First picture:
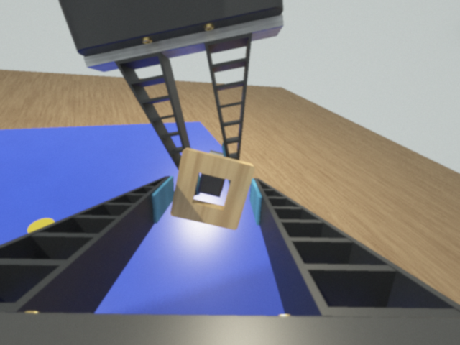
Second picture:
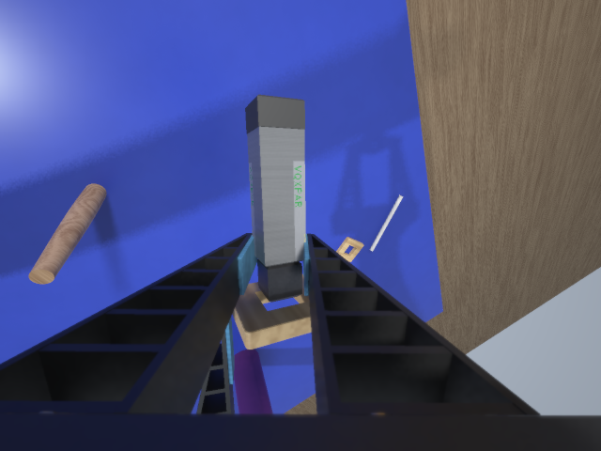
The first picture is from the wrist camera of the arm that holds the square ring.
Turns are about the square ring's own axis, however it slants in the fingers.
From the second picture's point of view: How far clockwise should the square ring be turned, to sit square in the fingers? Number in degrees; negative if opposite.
+13

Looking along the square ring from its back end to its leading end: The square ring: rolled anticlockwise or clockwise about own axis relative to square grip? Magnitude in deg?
13° clockwise

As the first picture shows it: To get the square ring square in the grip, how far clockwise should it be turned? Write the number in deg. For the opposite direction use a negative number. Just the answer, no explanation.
-13

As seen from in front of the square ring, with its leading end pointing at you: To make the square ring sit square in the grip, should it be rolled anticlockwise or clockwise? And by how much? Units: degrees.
13° clockwise
